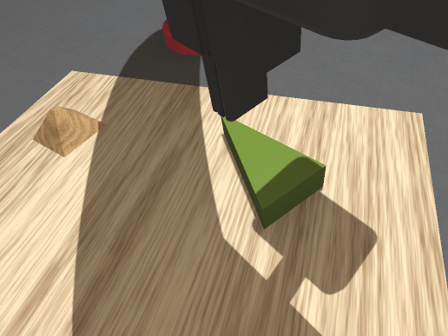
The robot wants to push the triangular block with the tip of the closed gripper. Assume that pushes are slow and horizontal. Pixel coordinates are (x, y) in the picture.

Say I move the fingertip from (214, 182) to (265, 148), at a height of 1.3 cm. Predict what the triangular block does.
It slides, and turns clockwise by about 35° (seen from above).
